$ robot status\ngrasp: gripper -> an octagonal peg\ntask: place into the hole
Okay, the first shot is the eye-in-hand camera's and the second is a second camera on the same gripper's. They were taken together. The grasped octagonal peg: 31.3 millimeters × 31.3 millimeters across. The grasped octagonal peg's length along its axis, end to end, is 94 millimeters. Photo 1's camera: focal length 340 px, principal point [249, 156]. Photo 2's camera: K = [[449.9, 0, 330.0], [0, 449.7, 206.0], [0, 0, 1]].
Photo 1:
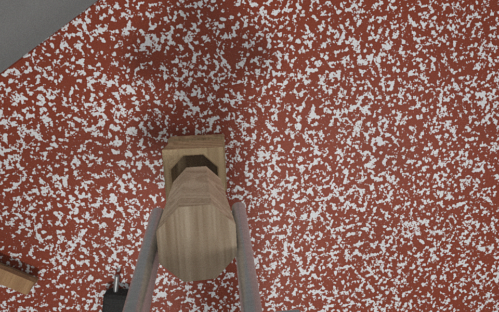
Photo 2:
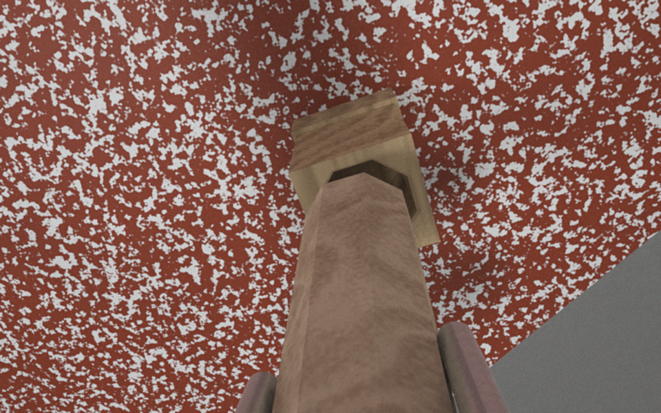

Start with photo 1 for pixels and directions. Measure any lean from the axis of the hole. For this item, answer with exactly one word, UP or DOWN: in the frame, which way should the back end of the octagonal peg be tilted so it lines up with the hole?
DOWN
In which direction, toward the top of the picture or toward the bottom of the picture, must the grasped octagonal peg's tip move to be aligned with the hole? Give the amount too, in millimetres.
4.2 mm up
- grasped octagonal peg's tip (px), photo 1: [197, 189]
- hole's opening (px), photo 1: [194, 178]
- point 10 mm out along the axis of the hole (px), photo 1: [193, 181]
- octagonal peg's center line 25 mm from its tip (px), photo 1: [197, 199]
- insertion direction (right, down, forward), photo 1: [-0.09, -0.18, 0.98]
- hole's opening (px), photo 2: [367, 208]
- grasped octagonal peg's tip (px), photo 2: [358, 221]
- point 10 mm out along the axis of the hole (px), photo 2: [369, 221]
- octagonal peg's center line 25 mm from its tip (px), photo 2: [360, 269]
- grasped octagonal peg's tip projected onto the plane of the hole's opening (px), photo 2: [355, 200]
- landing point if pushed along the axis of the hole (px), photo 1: [198, 183]
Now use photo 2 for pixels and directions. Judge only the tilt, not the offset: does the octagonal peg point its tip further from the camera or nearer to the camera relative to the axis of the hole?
nearer
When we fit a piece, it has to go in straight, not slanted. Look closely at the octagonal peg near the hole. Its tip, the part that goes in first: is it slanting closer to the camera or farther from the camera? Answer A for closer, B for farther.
A
